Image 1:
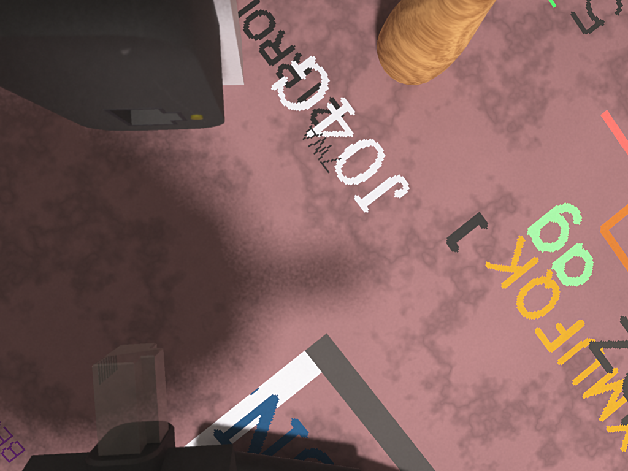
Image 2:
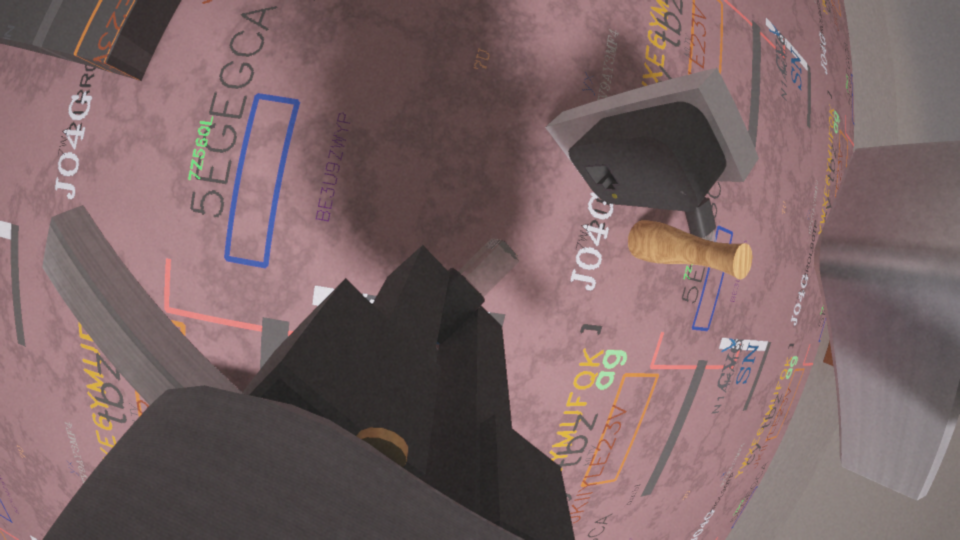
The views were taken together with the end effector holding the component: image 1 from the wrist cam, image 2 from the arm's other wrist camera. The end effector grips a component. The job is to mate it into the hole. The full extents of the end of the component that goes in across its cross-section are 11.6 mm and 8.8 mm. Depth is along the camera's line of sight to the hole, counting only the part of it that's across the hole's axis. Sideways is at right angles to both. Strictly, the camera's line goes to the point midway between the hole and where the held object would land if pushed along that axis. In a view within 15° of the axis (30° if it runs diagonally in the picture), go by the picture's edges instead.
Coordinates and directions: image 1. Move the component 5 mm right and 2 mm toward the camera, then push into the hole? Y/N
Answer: No. Roll the component 5° clockwise, as seen from its back end. Then make that move, and slide it straight in.
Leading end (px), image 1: (126, 352)
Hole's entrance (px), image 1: (144, 117)
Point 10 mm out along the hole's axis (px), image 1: (147, 177)
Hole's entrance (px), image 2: (601, 175)
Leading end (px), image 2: (505, 246)
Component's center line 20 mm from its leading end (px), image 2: (456, 295)
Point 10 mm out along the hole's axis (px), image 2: (581, 195)
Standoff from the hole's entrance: 39 mm
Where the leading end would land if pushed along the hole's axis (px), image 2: (590, 161)
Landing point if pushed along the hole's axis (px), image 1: (110, 119)

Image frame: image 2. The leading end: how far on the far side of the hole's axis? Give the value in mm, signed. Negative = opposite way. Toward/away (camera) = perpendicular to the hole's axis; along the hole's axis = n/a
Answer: -2

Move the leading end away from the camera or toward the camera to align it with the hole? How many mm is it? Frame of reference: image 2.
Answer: Away, 2 mm

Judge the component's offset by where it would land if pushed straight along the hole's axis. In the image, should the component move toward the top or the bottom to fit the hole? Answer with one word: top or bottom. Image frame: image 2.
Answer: bottom
